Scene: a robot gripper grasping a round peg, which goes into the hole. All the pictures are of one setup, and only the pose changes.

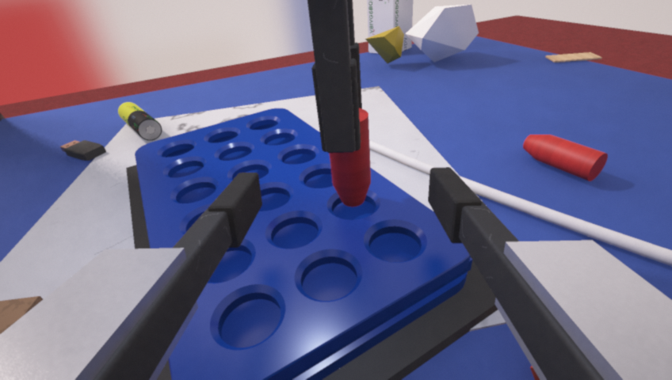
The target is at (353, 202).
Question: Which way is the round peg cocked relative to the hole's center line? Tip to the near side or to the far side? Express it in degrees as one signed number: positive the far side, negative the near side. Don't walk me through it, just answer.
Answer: 0

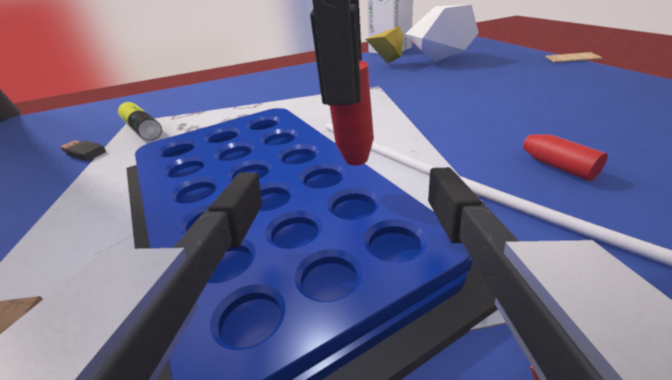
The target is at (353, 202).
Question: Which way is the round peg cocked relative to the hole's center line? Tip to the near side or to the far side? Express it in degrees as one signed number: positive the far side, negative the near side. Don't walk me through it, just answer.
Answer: 0

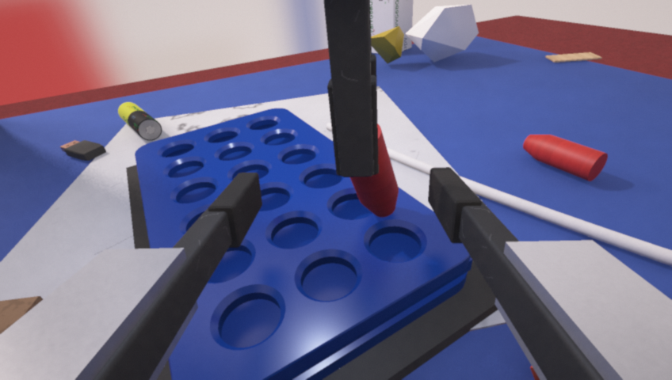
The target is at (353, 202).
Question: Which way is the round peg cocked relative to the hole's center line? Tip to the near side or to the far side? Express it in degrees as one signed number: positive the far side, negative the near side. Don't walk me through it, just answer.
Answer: +11

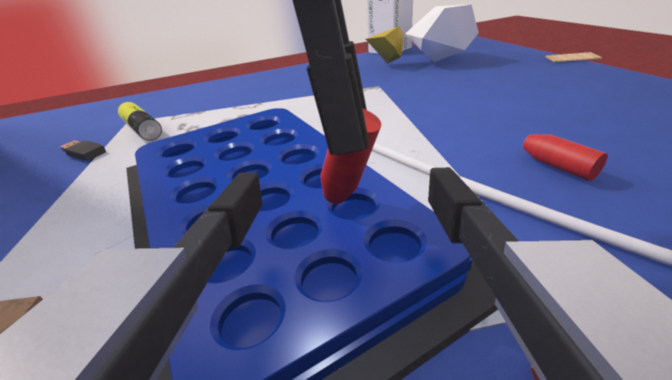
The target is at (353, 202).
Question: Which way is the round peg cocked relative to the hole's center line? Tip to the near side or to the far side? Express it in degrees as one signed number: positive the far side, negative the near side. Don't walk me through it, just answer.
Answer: +9

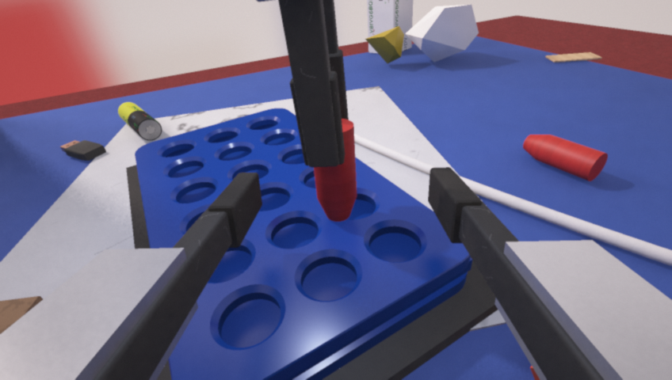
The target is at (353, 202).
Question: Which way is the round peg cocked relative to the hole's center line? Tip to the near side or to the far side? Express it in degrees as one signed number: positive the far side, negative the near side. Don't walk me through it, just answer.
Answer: -4

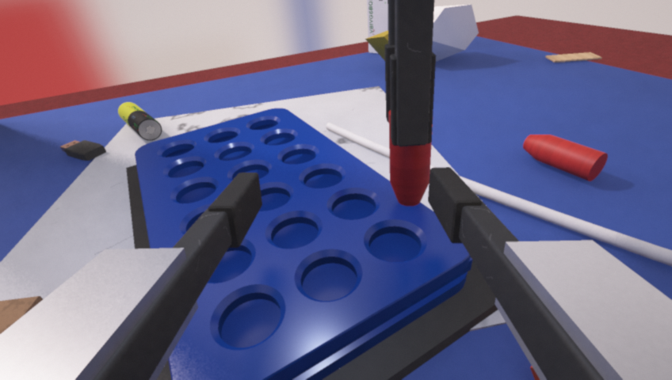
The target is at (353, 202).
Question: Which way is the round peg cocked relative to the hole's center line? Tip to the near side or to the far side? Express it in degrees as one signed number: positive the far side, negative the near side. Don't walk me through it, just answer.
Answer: -4

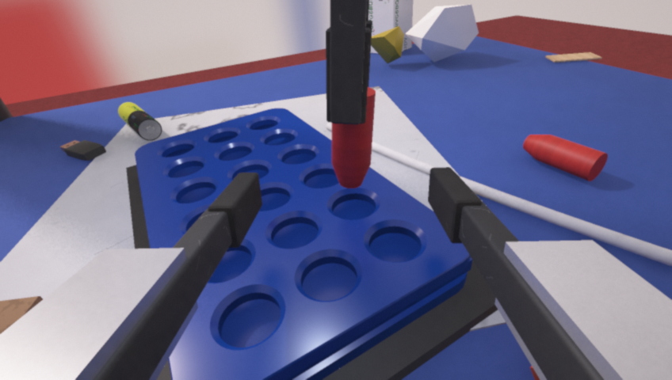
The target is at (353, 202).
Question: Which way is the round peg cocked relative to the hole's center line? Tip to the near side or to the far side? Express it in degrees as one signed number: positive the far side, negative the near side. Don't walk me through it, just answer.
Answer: -3

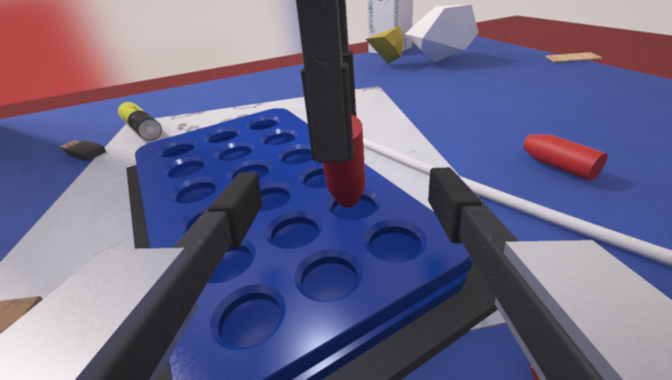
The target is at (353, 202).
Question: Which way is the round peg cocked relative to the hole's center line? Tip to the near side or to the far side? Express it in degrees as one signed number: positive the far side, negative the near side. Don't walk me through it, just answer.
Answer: +14
